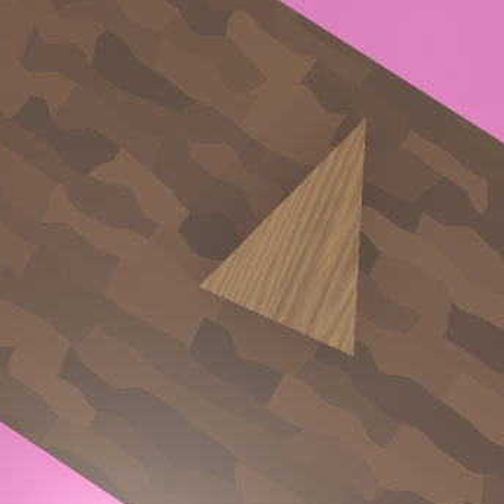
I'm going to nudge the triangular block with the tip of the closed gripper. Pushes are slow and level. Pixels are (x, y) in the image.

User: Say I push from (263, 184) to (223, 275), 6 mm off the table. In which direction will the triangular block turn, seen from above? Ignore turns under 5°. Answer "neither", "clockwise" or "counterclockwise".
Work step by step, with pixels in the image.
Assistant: In the image, it goes mostly down.
The center of mass is at (305, 252).
The push's line passes left of the center of mass.
Pushing down, left of the center of mass, turns it counterclockwise.
Answer: counterclockwise
